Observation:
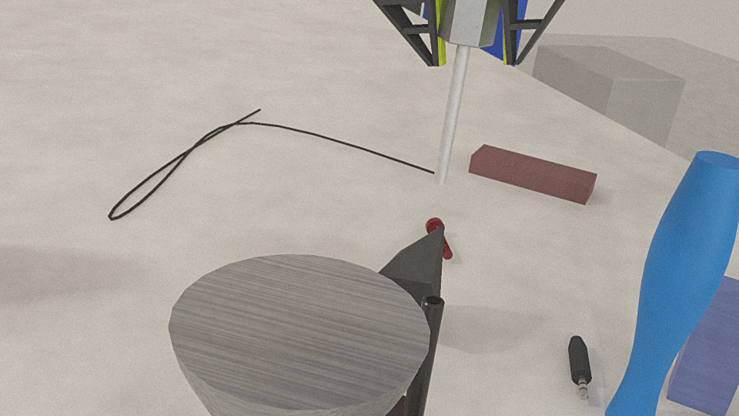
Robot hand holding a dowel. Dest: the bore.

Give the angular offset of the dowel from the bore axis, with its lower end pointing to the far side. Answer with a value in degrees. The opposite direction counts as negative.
0
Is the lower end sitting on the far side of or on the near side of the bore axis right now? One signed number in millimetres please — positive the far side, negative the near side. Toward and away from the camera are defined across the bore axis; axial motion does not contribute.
0.5
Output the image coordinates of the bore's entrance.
(433,300)
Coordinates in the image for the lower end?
(439,182)
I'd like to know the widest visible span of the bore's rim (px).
15 px
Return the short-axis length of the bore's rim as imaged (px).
8 px
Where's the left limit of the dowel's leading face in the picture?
(433,181)
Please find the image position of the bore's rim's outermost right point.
(441,301)
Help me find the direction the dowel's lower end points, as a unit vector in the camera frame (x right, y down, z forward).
[-0.12, 0.89, 0.43]
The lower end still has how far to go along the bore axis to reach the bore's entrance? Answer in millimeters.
42.6 mm
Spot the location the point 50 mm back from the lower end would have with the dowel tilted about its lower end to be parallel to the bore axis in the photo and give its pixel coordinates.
(466,19)
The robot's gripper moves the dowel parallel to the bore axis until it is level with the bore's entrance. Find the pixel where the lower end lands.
(420,296)
